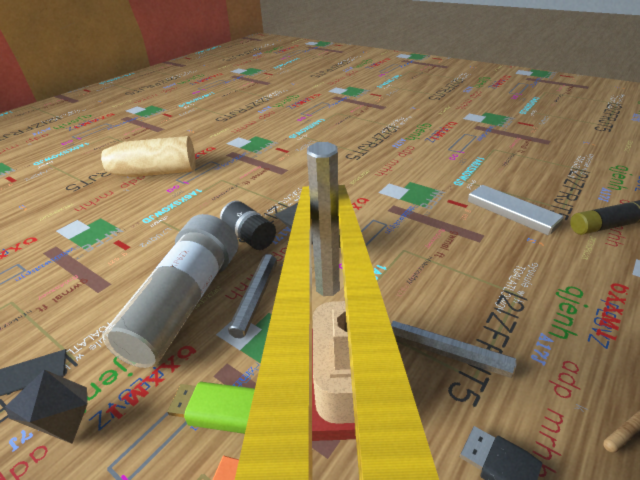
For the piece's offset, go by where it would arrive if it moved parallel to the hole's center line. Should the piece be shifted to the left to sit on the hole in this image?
No

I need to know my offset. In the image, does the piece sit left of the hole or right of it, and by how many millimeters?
Left of it, 8.3 mm

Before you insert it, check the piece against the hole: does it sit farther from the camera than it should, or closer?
Farther

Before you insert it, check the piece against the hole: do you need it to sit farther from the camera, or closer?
Closer

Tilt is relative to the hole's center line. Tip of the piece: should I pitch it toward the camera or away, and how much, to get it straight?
Toward, 2°
